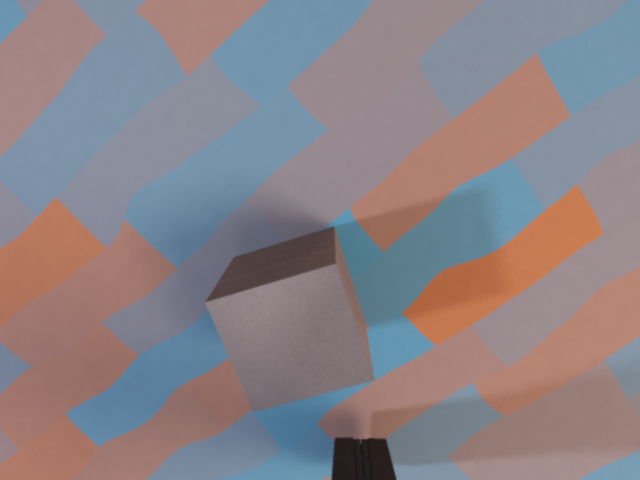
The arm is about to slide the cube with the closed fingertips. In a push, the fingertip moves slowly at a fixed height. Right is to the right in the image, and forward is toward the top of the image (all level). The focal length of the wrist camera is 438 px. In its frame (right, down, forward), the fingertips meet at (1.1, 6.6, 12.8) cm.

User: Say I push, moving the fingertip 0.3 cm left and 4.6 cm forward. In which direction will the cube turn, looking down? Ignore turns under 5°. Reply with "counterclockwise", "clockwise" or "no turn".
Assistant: counterclockwise

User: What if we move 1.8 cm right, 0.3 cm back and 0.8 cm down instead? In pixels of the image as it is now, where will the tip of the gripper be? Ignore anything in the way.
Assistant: (415, 455)

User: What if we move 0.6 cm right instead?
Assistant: (381, 465)

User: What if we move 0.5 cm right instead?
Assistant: (376, 465)
